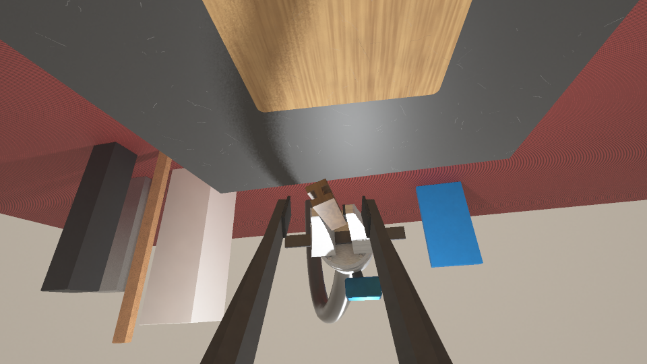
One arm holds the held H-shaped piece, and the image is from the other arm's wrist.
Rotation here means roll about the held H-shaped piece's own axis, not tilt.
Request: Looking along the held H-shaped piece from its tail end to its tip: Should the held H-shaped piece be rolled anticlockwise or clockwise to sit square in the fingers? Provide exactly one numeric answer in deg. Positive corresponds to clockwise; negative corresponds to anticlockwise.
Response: -17.9

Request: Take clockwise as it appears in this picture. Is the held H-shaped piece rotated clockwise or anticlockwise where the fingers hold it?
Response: Anticlockwise

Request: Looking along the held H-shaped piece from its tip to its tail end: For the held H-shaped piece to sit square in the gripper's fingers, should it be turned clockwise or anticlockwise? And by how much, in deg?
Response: Clockwise, 17.9 degrees

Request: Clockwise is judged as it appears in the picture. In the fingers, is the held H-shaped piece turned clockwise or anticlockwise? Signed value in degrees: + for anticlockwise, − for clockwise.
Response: 17.9
